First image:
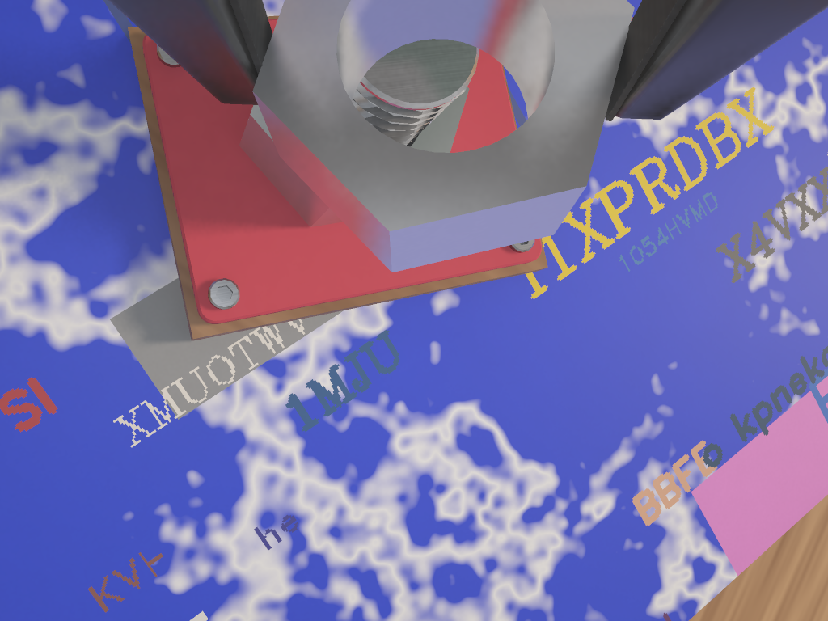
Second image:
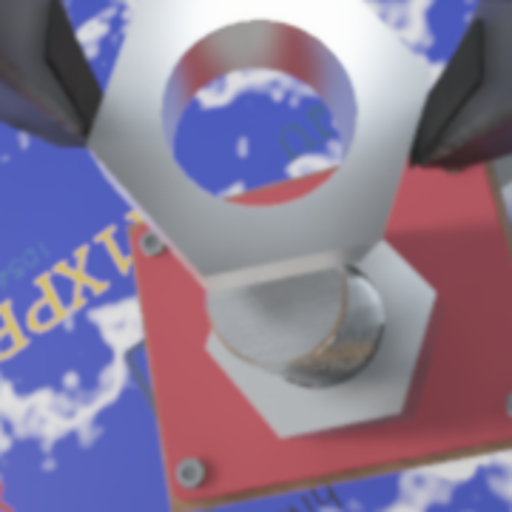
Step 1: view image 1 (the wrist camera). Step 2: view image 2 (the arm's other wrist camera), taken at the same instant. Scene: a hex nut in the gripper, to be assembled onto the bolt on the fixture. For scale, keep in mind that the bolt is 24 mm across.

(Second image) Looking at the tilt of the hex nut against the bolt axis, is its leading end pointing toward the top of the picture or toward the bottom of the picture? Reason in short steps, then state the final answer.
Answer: Leading end at [256, 149]
20 mm back along its center line: [259, 111]
If it were straight, that would be at [213, 100]
The difference has a component of 13.5 px toward the bottom of the picture
At about 7.36 px/mm, that's 13.5 / 7.36 = 1.8 mm
Its back end leans asin(1.8 / 20) = 5° that way, so its leading end points toward the top of the picture
Answer: up
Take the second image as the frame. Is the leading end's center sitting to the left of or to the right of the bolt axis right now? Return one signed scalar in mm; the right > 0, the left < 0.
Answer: 1.7
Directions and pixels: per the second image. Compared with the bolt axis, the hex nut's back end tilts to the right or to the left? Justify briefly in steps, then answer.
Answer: Leading end at [256, 149]
20 mm back along its center line: [259, 111]
If it were straight, that would be at [213, 100]
The difference has a component of 44.0 px to the right
At about 7.61 px/mm, that's 44.0 / 7.61 = 5.8 mm
Its back end leans asin(5.8 / 20) = 17° that way, so its leading end points to the left
Answer: right
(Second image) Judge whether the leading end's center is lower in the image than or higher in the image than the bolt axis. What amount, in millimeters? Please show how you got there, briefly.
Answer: Leading end at [256, 149], bolt at [274, 292]
Gap along the axis ≈ 14.6 mm
Pushed straight on, it lands at [281, 178]
Its miss has a component of 113.6 px toward the top of the picture
Scale that way ≈ 6.12 px/mm
Offset = 113.6 / 6.12 = 18.6 mm
Answer: 18.6 mm higher
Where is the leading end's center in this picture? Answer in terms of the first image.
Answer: [438, 121]
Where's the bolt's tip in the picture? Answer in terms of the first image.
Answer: [412, 35]
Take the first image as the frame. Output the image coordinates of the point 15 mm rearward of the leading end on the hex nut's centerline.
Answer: [443, 71]
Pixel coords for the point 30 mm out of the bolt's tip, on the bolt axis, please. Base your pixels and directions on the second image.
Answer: [212, 251]
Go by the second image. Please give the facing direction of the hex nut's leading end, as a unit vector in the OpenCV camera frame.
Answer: [0.04, 0.18, 0.98]
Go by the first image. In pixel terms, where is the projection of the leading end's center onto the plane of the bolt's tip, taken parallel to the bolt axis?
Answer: [407, 151]
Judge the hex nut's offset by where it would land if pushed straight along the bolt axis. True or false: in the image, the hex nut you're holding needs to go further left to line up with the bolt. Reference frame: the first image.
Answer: False
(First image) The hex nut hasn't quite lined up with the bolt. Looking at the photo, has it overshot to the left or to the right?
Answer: It has overshot to the left.
